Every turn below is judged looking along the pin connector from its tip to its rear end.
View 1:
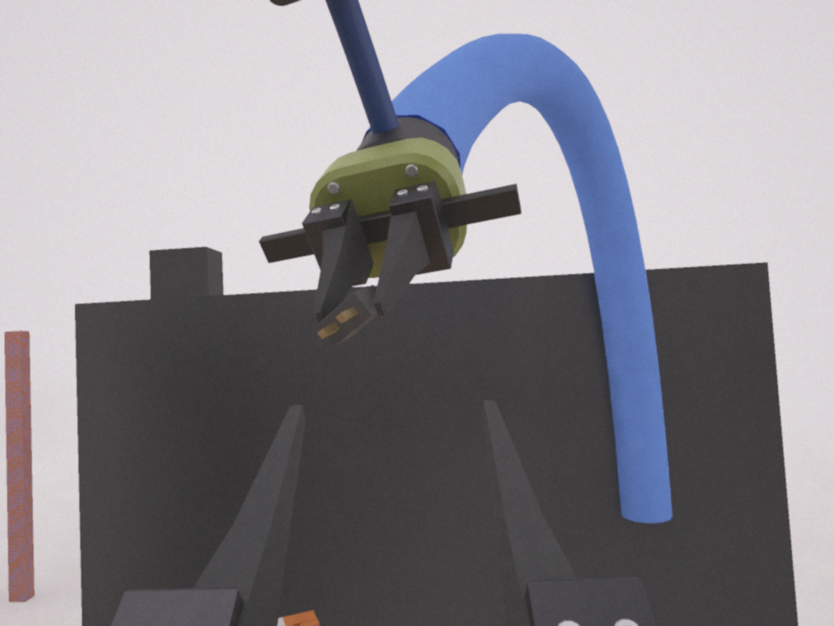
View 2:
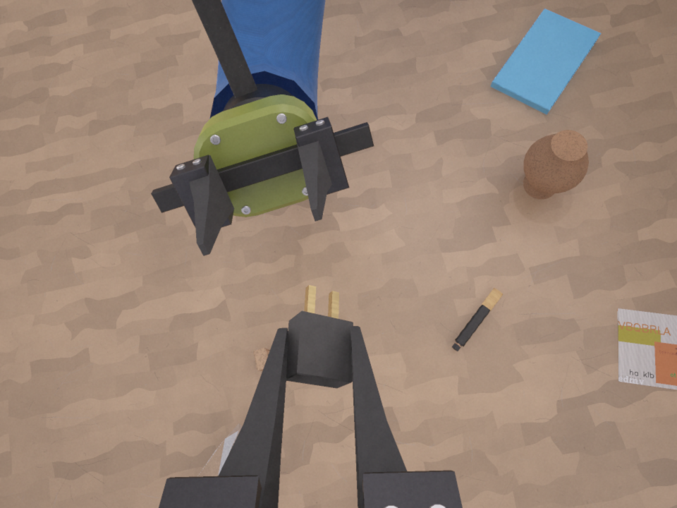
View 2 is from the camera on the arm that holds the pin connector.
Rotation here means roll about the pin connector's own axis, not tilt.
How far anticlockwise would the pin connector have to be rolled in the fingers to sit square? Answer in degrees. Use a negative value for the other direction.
-29
